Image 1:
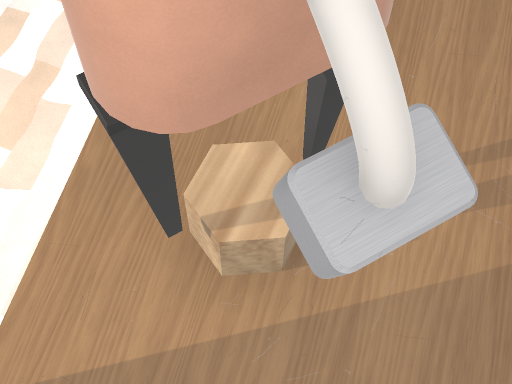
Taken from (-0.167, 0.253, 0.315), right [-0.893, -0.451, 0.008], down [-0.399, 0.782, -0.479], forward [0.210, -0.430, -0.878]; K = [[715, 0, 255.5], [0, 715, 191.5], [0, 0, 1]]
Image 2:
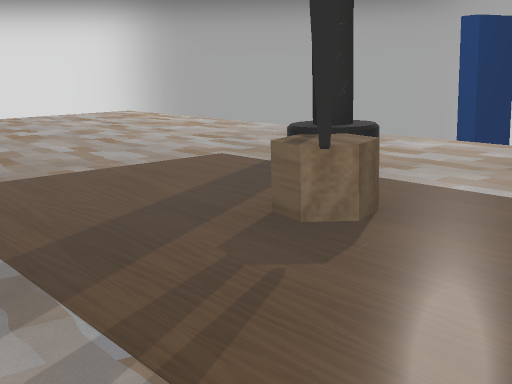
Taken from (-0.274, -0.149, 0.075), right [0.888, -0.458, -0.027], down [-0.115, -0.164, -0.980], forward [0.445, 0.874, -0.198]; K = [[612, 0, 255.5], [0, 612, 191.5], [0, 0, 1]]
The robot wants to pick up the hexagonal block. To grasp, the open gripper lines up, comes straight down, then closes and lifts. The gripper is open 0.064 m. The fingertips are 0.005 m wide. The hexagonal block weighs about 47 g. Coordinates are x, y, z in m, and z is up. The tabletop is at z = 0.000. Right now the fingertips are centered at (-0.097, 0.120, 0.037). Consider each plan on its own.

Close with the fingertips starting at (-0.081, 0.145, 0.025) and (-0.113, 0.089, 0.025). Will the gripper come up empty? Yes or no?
No

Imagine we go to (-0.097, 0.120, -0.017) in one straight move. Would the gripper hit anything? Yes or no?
Yes

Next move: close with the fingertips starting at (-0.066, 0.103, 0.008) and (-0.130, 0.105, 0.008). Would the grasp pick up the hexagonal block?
Yes.

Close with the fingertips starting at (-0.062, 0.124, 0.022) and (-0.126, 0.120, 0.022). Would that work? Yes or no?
Yes

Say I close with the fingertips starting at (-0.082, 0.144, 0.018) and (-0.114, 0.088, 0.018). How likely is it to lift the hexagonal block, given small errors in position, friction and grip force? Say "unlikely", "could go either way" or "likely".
likely

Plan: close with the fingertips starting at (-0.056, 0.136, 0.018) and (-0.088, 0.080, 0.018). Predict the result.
A finger catches its edge, and pushes it aside.

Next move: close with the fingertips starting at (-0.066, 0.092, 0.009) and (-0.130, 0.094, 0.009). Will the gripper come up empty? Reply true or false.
true

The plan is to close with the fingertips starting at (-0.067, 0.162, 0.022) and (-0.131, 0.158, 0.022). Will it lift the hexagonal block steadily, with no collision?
No

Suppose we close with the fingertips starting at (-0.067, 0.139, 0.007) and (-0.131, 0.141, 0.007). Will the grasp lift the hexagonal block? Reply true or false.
false

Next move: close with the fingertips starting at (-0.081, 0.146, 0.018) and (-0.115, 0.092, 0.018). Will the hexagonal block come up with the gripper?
Yes
